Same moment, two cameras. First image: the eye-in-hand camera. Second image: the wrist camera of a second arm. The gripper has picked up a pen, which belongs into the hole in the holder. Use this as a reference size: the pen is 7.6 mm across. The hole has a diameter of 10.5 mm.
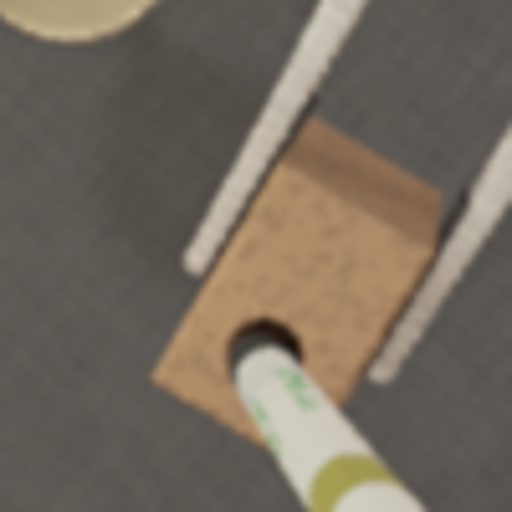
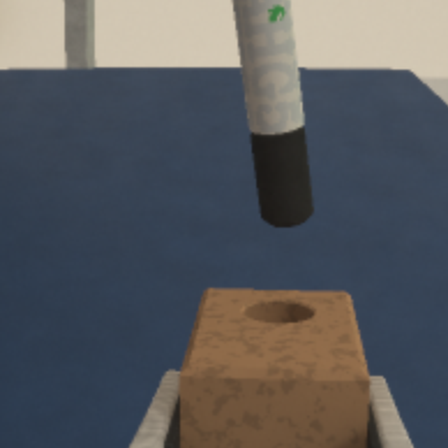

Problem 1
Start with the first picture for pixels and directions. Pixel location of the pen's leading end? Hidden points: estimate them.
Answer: [256, 363]

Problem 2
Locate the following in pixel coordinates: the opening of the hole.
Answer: [265, 356]

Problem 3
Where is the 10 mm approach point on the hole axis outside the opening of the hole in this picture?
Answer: [257, 374]

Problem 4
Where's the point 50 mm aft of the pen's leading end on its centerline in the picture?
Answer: [308, 435]

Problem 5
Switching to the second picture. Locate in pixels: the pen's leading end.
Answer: [287, 219]

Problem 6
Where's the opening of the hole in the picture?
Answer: [278, 310]

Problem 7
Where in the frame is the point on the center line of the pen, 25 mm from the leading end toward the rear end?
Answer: [267, 47]

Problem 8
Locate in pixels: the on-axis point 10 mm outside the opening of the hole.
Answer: [280, 245]

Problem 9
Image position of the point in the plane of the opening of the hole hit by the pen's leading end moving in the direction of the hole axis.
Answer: [285, 316]

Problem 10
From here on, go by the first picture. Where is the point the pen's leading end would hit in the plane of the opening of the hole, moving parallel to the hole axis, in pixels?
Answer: [268, 337]

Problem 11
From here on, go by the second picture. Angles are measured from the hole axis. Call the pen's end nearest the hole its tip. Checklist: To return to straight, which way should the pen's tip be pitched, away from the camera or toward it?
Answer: The tip should be pitched 11° toward the camera.

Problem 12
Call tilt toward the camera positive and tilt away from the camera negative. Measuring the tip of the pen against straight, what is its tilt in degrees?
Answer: -11°

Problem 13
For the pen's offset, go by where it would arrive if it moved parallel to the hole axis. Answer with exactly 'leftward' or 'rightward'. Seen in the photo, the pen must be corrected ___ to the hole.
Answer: leftward

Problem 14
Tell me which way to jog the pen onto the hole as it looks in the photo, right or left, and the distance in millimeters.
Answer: Left, 1.0 millimeters

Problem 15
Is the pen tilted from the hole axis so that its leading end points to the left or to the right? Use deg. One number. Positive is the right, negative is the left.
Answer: +8

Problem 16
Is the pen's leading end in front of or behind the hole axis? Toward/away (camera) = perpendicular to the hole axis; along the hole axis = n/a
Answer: in front

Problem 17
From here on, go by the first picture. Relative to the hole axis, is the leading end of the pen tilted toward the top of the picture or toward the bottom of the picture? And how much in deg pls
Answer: down, 5°

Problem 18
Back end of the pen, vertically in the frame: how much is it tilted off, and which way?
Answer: 5°, up
